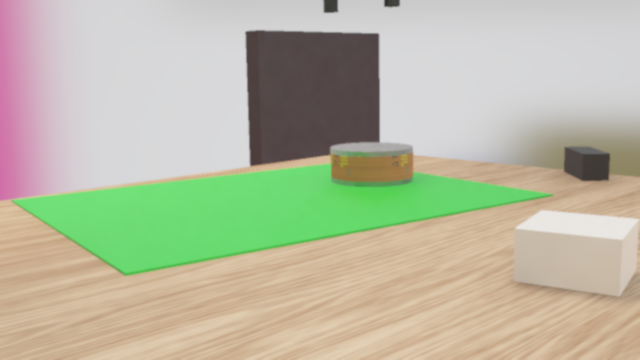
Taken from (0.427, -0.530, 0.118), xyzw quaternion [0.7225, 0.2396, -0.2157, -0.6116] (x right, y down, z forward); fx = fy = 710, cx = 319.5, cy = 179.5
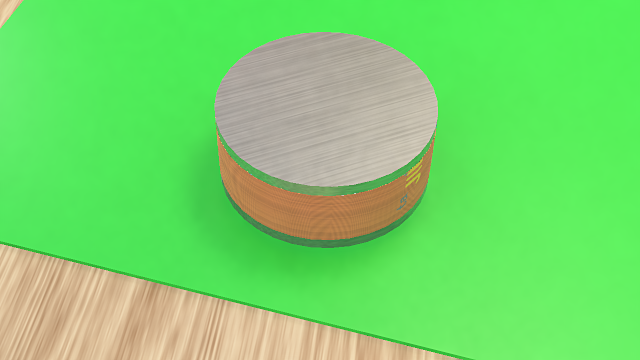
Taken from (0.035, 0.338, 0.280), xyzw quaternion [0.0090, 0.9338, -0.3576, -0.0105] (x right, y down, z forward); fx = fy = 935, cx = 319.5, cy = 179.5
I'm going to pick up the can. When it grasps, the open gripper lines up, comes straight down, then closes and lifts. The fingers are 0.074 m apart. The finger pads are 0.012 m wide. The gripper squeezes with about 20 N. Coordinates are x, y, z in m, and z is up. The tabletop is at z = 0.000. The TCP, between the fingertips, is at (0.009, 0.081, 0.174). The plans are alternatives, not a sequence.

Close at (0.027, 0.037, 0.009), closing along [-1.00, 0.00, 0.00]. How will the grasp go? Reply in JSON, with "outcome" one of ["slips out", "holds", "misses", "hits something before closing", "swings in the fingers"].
{"outcome": "slips out"}

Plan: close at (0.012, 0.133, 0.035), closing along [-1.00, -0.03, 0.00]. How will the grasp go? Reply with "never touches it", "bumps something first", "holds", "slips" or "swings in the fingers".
never touches it
